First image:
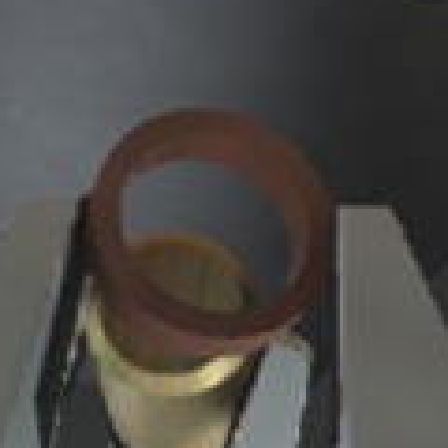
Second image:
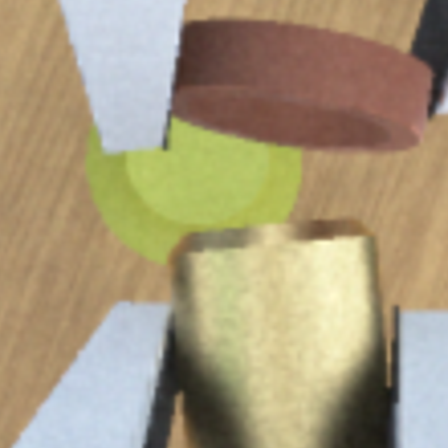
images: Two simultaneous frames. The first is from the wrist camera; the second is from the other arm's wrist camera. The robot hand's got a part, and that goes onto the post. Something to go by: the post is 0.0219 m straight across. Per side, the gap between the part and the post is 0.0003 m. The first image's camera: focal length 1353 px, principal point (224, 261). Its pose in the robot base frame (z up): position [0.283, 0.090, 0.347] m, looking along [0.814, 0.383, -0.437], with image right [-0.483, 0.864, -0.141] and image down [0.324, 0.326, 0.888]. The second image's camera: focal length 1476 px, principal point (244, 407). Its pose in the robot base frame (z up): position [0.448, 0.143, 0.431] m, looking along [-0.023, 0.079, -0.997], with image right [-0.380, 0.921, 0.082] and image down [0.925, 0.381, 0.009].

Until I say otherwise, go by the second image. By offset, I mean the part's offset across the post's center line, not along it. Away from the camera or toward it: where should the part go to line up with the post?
Toward it

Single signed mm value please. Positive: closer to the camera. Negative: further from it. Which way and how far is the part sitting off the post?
-5

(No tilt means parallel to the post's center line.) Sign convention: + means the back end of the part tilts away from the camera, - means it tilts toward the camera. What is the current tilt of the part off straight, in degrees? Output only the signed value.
+6

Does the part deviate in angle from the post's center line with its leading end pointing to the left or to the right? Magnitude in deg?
14 deg left

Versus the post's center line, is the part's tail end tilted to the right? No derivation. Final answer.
yes

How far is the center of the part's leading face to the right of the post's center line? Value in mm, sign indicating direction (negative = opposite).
3

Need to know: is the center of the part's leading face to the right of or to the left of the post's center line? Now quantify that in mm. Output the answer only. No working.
3 mm right
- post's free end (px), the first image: (170, 307)
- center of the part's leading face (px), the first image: (201, 243)
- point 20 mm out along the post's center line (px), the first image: (164, 247)
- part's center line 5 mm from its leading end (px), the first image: (212, 226)
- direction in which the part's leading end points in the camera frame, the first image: [-0.26, 0.39, 0.88]
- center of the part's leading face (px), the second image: (287, 123)
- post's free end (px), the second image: (269, 226)
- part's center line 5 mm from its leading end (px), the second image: (294, 76)
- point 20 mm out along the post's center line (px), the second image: (252, 29)
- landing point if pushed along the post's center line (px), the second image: (296, 224)
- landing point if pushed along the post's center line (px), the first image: (202, 275)

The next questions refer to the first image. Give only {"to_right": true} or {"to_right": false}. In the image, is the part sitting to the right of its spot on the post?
{"to_right": true}
